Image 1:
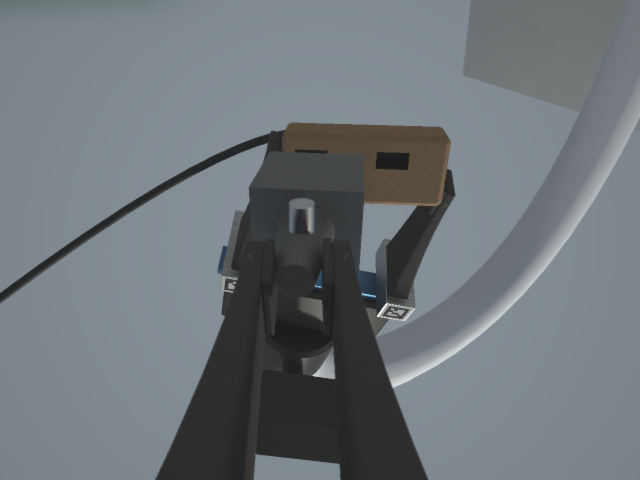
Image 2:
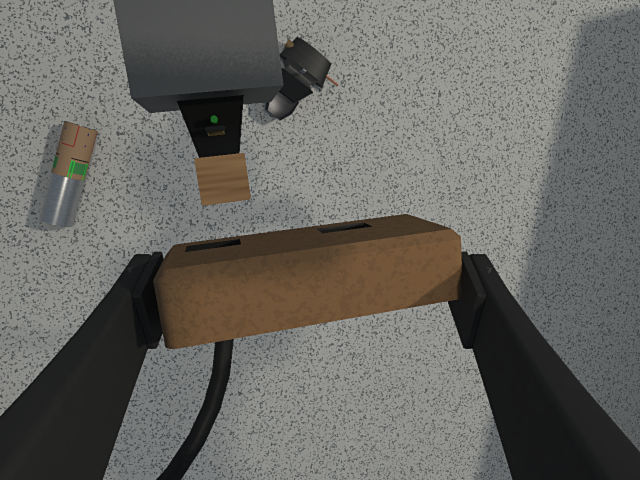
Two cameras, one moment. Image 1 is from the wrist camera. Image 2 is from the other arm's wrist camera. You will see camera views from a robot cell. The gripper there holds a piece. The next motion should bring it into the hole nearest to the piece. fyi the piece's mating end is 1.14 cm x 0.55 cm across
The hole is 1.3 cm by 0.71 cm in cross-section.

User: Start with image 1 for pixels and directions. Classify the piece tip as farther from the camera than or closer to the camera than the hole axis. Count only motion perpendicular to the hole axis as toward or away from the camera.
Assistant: closer
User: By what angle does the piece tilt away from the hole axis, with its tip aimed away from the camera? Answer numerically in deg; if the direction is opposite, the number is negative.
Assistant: 2
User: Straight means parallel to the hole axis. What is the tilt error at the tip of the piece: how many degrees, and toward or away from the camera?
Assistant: 2° away from the camera
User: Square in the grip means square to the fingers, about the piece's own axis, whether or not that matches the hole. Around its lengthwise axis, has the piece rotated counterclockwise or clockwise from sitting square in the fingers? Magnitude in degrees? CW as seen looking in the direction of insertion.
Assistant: clockwise, 1°
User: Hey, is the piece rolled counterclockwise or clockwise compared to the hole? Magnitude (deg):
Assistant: 0°
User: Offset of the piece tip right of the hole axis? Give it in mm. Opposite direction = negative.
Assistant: 4.3
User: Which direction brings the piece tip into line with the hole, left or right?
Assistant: left
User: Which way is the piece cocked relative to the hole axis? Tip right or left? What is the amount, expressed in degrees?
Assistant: right, 1°
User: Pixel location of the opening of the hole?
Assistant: (311, 158)
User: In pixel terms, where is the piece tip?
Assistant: (320, 166)
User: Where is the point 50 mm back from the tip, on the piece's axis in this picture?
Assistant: (308, 221)
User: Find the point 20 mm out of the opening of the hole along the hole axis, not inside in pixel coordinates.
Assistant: (307, 177)
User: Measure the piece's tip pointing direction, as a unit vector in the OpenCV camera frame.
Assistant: [0.07, -0.46, 0.88]
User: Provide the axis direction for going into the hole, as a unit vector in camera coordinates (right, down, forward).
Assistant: [0.06, -0.50, 0.87]
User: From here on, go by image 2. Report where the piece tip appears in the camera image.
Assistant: (226, 201)
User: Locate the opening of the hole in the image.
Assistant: (213, 245)
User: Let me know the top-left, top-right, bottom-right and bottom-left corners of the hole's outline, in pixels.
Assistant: (186, 246), (239, 238), (241, 244), (184, 252)
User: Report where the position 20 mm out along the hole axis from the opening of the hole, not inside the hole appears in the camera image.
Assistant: (201, 161)
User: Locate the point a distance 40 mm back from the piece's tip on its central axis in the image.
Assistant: (199, 24)
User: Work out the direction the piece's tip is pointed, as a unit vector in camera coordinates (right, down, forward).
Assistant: [0.12, 0.98, 0.18]
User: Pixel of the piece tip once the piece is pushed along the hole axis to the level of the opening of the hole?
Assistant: (232, 242)
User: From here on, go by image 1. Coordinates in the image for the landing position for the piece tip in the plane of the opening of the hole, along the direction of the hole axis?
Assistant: (322, 157)
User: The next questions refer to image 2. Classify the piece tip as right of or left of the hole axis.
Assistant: right
